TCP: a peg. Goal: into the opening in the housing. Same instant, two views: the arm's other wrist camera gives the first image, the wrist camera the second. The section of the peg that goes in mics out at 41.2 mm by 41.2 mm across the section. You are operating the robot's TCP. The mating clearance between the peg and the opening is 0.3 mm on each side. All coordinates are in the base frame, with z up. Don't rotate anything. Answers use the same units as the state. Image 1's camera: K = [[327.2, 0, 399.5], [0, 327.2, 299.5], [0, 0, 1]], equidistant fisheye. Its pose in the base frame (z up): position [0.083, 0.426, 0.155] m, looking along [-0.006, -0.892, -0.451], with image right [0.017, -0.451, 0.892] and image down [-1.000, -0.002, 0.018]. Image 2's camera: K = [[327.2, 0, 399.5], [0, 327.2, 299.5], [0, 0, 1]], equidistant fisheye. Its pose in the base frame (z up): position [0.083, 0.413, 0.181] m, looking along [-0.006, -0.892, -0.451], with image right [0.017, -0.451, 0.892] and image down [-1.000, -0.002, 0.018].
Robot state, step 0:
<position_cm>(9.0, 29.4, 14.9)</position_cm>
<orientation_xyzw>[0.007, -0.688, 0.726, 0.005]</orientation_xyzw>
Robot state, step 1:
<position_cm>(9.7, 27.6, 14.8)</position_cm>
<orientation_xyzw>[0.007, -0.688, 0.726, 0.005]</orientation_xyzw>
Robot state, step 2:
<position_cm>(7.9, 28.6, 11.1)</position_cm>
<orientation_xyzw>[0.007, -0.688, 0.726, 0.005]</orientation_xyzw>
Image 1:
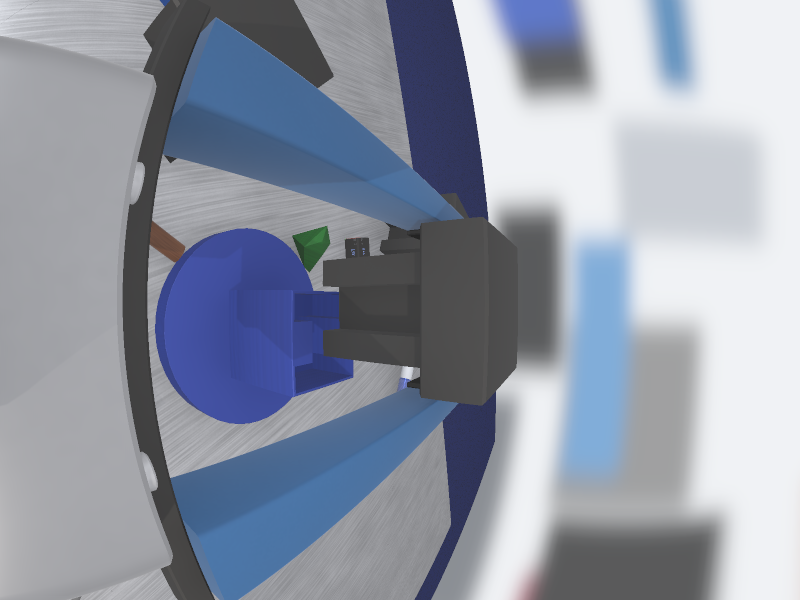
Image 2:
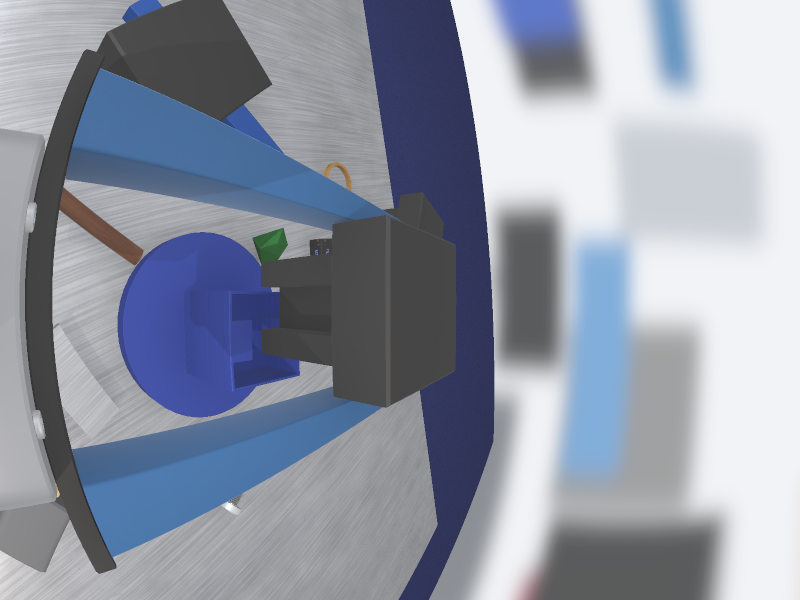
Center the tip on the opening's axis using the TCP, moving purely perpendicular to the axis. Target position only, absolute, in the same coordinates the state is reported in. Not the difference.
(6.4, 29.9, 11.1)
